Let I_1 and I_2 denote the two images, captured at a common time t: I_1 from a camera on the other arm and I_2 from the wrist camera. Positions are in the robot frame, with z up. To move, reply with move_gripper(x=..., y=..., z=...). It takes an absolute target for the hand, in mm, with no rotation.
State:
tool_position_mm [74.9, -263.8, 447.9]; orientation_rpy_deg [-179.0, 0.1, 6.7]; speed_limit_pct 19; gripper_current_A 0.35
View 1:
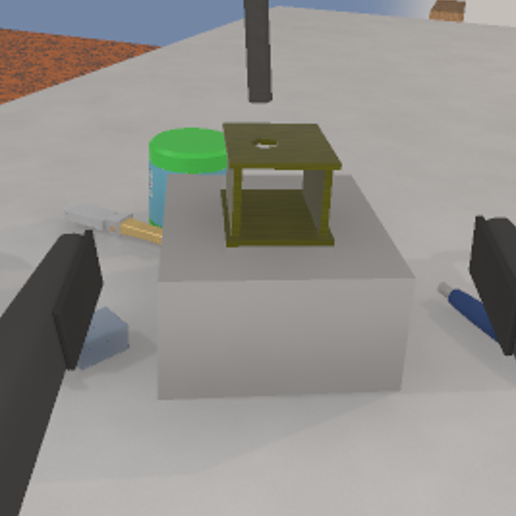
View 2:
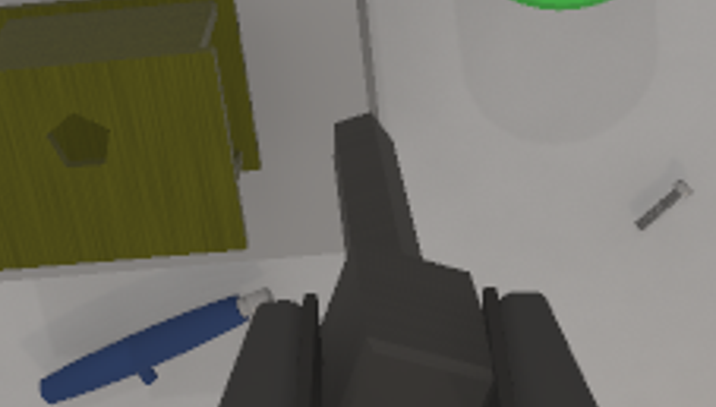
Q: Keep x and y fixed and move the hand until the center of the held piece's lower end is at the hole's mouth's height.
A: move_gripper(x=74.9, y=-263.8, z=444.9)
